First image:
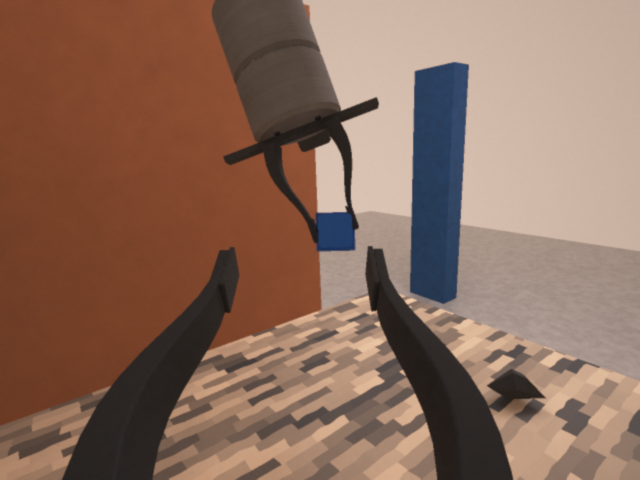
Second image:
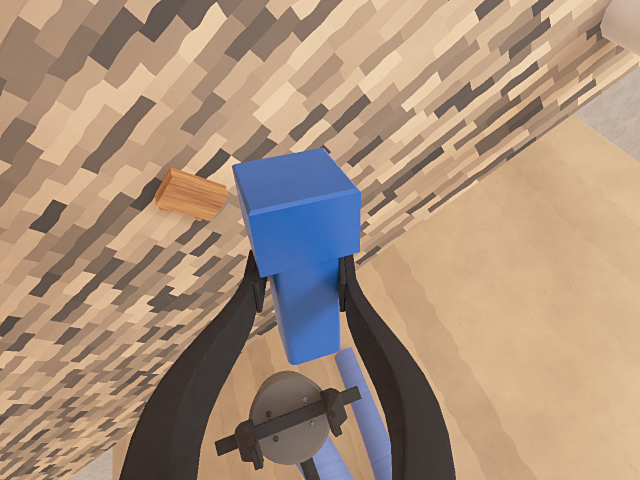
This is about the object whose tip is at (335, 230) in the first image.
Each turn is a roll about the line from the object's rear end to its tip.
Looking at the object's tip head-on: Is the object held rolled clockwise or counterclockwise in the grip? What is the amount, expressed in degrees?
Clockwise, 18°
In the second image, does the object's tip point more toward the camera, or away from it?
Away
